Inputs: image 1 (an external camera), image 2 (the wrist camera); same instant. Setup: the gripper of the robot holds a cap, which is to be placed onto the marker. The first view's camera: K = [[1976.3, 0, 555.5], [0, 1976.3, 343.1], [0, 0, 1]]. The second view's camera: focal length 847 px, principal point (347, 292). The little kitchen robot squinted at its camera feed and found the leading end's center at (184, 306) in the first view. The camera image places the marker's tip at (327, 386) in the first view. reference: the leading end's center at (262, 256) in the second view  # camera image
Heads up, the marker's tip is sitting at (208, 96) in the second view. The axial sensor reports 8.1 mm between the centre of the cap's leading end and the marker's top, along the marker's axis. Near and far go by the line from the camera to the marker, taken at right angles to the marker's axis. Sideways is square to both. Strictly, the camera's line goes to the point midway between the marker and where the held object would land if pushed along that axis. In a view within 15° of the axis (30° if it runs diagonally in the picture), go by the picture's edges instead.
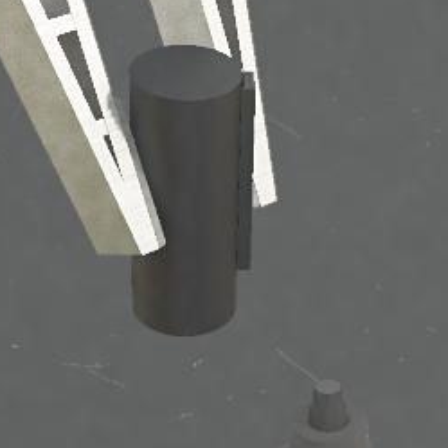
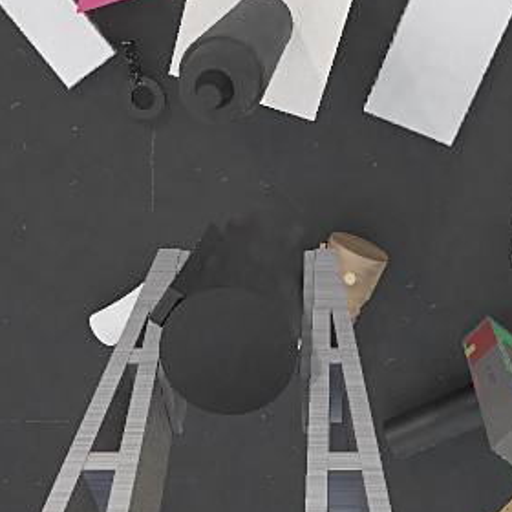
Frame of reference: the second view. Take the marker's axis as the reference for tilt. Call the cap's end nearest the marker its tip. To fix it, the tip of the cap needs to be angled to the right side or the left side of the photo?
It needs to be angled to the left side.
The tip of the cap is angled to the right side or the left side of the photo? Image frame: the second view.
It is angled to the right side.
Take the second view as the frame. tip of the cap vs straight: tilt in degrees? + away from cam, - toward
+6°
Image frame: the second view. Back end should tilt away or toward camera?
away
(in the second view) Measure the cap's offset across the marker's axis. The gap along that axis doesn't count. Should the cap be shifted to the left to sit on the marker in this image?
Yes
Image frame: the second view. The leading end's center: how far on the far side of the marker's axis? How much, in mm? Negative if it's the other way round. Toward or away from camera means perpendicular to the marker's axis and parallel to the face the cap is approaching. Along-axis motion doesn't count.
23
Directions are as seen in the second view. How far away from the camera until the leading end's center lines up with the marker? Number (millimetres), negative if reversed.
-23
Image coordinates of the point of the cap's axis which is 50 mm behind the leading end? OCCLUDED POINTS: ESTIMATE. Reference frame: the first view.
(185, 77)
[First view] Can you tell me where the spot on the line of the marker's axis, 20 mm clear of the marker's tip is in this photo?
(325, 295)
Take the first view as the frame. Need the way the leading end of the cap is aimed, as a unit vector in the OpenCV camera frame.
[-0.12, 0.79, 0.60]
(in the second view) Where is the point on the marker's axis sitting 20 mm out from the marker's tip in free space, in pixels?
(191, 120)
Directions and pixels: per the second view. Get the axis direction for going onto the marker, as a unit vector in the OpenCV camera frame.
[0.00, -0.41, 0.91]
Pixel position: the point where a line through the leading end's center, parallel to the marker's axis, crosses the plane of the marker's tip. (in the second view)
(265, 241)
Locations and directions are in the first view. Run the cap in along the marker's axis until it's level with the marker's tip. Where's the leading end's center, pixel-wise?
(187, 342)
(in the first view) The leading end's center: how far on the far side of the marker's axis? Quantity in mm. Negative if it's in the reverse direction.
18
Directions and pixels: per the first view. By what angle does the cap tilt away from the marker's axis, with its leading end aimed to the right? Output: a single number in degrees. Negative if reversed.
-4
